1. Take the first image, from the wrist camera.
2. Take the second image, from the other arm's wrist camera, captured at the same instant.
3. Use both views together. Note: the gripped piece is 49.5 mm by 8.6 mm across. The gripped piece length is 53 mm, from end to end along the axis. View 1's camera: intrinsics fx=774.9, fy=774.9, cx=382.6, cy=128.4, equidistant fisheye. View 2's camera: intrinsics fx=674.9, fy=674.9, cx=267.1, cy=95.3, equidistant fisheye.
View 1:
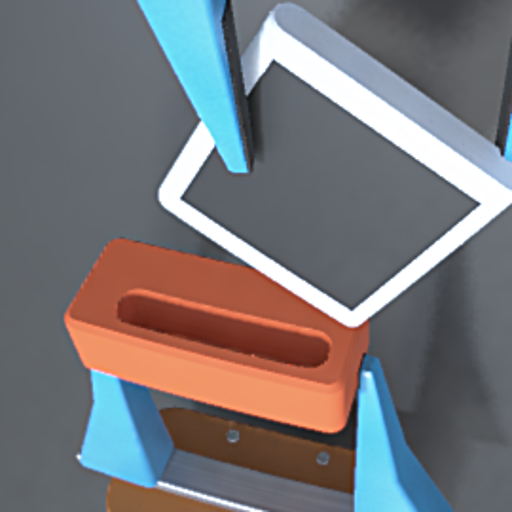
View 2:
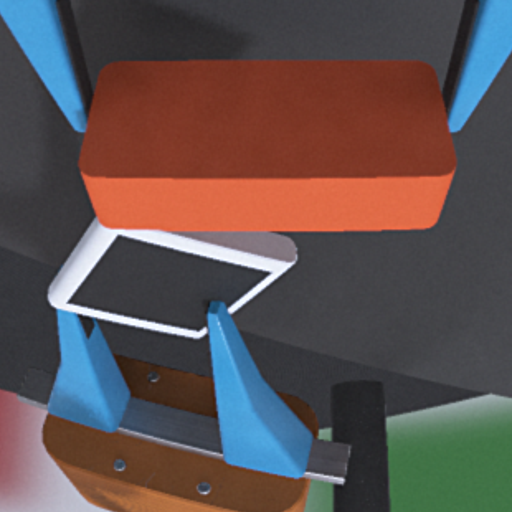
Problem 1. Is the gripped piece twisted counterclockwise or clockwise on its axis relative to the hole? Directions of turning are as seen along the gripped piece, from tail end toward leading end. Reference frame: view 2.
Clockwise
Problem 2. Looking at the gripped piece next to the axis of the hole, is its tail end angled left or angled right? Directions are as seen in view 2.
Left
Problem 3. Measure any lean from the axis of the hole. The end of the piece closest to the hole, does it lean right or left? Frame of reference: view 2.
It leans right.
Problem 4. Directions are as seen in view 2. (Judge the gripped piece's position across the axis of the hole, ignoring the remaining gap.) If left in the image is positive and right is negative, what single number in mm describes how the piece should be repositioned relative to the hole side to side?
-10 mm
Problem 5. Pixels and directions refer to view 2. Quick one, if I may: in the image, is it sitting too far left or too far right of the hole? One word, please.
left
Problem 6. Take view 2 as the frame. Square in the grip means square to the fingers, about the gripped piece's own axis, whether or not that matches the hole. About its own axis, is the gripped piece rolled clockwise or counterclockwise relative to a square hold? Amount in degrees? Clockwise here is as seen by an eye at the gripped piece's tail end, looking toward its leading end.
19 degrees clockwise
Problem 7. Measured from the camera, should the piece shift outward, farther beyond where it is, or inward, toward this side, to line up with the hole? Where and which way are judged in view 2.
Inward
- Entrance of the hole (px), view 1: (219, 327)
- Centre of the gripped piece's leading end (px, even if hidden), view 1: (263, 253)
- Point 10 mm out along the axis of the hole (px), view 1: (213, 300)
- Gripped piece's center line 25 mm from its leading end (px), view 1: (321, 190)
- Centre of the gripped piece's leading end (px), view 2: (208, 229)
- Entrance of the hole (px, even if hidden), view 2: (250, 195)
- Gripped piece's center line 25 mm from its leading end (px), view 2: (166, 273)
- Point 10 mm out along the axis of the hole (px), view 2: (251, 222)
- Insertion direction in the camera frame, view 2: [-0.01, -0.69, -0.73]
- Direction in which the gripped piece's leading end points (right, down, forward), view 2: [0.51, -0.60, -0.61]
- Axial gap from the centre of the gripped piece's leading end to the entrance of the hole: 22 mm
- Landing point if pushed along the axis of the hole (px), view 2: (200, 173)
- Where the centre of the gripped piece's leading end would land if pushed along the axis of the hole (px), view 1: (271, 318)
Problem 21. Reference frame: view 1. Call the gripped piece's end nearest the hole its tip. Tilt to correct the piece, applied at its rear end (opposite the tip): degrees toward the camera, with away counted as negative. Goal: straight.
-16°
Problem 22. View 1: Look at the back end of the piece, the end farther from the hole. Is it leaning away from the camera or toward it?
Toward it
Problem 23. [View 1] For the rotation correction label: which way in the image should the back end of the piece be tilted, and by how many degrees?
Left, 27°
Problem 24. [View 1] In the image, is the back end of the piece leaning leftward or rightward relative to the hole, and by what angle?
Rightward, 27°
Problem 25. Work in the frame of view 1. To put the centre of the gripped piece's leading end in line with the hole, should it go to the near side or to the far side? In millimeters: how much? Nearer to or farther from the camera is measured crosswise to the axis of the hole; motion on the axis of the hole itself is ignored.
0 mm
